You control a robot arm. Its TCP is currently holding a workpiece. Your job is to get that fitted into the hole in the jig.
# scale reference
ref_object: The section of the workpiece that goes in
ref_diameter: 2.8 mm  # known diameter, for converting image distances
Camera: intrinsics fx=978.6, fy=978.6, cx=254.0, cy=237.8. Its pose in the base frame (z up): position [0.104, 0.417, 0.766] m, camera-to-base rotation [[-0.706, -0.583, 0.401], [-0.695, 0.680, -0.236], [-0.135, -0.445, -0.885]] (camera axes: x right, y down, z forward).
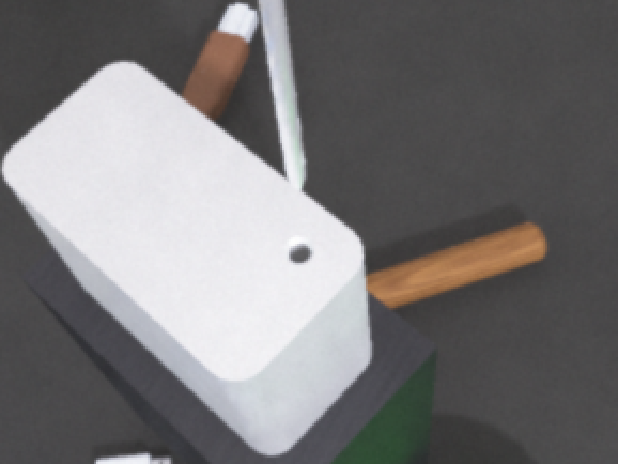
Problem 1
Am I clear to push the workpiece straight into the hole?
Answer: No. Move the workpiece 1.9 mm left and 0.9 mm away from the camera. Then slide it straight in.
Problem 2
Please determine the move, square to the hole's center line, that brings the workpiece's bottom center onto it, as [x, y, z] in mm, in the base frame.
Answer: [1.9, 1.0, 0.0]
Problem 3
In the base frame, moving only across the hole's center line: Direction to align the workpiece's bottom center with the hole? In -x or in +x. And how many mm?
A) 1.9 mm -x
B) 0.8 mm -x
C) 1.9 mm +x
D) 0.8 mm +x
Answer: C
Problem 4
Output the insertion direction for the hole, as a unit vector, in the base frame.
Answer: [0.00, 0.00, -1.00]
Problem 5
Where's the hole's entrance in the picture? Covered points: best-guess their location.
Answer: (299, 251)
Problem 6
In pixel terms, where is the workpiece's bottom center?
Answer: (298, 189)
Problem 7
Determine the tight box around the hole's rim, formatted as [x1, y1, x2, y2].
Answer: [287, 240, 310, 261]
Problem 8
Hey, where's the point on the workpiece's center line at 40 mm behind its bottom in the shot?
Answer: (273, 14)
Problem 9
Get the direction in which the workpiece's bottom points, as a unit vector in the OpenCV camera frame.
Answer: [0.11, 0.46, 0.88]
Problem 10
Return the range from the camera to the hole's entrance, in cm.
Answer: 16.9 cm
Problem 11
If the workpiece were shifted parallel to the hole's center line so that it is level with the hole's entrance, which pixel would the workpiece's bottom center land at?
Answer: (311, 253)
